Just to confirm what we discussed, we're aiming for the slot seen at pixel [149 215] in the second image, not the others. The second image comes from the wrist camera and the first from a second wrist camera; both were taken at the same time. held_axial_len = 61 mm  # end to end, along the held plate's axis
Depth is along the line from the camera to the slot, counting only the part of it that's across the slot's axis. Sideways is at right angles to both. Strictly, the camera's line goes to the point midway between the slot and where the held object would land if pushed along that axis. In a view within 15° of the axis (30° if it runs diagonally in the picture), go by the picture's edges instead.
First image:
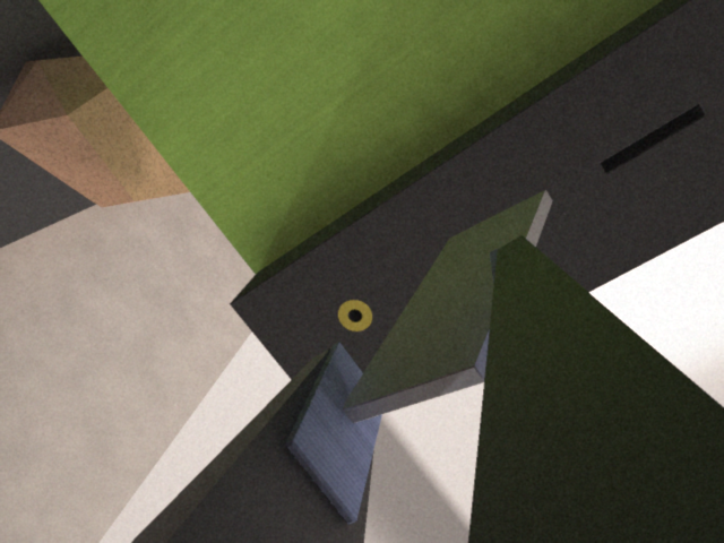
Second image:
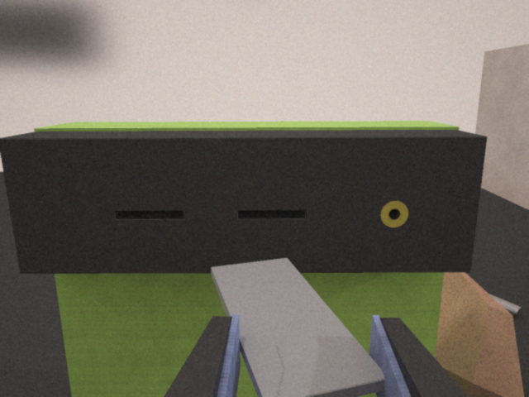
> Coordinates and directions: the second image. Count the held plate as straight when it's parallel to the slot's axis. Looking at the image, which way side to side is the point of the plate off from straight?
Left
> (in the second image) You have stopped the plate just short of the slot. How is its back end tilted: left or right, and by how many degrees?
Right, 15°
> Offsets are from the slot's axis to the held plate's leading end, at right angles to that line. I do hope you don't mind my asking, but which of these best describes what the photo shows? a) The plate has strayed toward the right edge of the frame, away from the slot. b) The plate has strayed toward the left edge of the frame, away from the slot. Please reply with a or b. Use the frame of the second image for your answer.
a
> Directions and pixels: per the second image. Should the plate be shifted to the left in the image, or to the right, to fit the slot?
It should be shifted to the left.
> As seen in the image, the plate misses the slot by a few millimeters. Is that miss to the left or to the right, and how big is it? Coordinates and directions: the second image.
To the right, 38.1 mm
